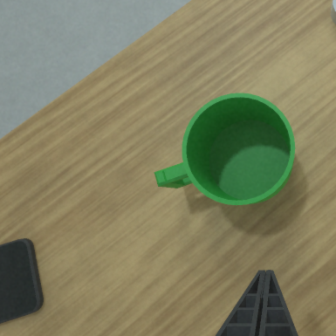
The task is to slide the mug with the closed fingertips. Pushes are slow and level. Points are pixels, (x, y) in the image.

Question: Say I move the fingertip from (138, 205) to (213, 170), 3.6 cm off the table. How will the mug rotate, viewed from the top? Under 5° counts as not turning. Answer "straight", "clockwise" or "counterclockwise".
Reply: straight
